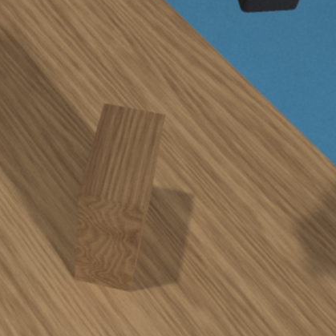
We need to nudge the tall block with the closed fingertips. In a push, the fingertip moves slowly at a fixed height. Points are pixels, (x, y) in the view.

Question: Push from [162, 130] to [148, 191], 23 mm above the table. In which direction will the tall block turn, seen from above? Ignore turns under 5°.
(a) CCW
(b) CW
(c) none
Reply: b

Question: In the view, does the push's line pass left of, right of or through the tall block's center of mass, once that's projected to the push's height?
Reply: Right of it

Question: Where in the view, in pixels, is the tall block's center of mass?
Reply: [117, 201]
